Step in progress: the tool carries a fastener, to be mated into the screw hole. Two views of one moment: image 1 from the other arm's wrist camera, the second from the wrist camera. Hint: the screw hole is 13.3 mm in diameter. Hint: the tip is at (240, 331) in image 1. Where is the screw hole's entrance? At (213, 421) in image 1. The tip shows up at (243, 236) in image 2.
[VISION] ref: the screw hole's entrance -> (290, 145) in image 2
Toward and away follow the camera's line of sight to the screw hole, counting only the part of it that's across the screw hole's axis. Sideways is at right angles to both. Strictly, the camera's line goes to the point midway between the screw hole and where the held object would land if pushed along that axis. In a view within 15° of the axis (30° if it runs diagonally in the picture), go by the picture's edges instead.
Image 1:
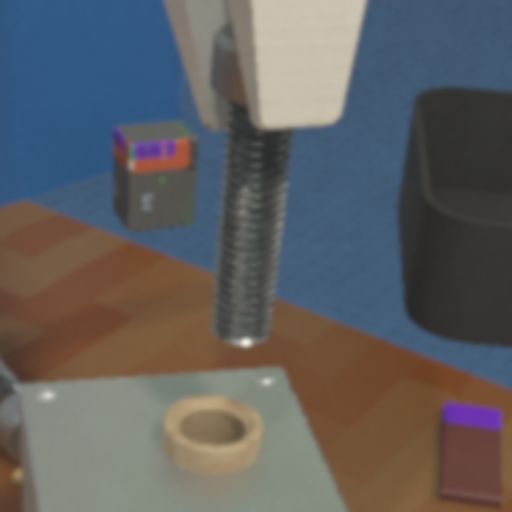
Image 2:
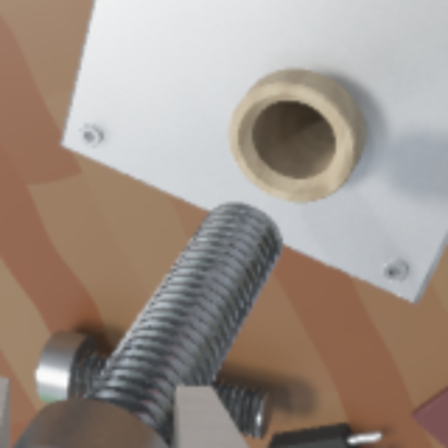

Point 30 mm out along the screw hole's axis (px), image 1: (221, 289)
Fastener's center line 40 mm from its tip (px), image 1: (259, 131)
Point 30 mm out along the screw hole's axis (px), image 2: (223, 246)
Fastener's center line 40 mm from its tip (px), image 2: (131, 420)
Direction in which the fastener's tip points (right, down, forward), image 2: [0.36, -0.50, 0.79]
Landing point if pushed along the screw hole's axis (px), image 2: (285, 169)
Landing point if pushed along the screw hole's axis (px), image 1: (233, 417)
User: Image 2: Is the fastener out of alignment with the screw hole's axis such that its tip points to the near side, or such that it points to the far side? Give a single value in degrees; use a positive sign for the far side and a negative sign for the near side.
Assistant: -1
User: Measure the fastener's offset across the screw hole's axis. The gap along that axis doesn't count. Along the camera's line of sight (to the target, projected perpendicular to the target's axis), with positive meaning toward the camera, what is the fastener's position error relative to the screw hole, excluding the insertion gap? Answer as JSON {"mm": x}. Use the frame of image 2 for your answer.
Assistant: {"mm": -4.1}
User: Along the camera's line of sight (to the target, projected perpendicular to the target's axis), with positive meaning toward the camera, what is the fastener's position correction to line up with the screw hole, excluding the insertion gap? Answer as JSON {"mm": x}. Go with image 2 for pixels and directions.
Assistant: {"mm": 4.1}
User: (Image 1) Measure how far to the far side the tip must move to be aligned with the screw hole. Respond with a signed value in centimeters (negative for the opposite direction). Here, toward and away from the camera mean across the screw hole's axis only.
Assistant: -0.17
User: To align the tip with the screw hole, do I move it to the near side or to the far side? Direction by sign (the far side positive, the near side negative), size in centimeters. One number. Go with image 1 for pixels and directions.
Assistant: -0.17
